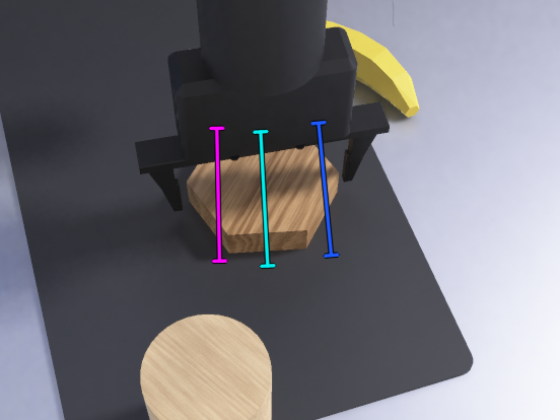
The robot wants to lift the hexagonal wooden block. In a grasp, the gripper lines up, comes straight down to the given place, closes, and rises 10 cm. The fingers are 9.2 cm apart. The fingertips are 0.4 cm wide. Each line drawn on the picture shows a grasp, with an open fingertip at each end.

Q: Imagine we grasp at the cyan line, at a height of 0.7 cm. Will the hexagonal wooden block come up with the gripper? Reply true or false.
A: true
